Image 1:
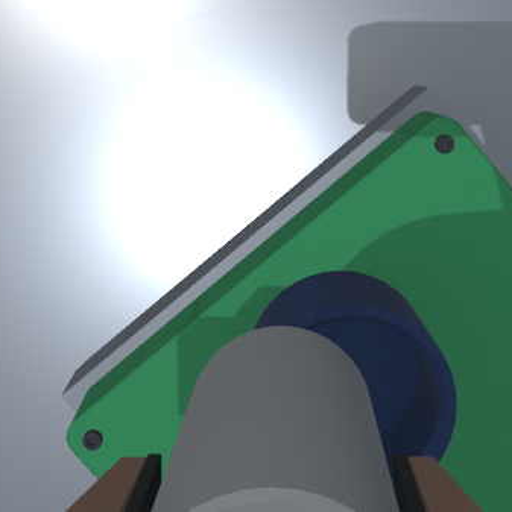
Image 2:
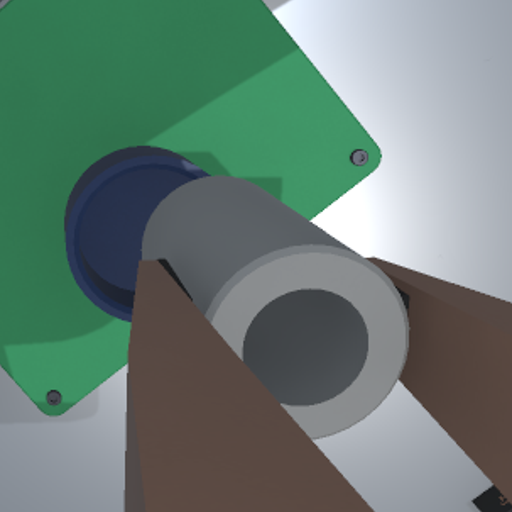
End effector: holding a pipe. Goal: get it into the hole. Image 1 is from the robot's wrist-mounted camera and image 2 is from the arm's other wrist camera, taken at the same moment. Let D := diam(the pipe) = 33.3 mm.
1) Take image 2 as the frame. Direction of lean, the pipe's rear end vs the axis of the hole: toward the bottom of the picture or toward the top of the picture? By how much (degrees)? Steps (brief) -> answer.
Tip at (215, 248)
50 mm back along its center line: (288, 330)
If it were straight, that would be at (274, 313)
The difference has a component of 16.1 px toward the bottom of the picture
At about 5.81 px/mm, that's 16.1 / 5.81 = 2.8 mm
Its rear end leans asin(2.8 / 50) = 3° that way, so its tip points toward the top of the picture
So: down, 3 degrees

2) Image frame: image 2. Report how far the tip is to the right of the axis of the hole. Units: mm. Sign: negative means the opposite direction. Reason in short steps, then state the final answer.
Tip at (215, 248), hole at (152, 241)
Gap along the axis ≈ 4.0 mm
Pushed straight in, it lands at (212, 244)
Its miss has a component of 60.1 px to the right
Scale that way ≈ 4.39 px/mm
Offset = 60.1 / 4.39 = 13.7 mm
So: 13.7
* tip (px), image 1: (280, 416)
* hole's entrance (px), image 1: (352, 408)
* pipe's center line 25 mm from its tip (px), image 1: (278, 487)
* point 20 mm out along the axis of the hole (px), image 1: (368, 466)
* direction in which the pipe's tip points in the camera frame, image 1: [0.00, 0.00, 1.00]
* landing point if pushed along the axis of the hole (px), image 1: (280, 406)

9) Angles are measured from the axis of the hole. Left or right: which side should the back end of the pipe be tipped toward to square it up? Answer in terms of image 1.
Right

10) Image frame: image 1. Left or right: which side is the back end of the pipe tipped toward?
Left
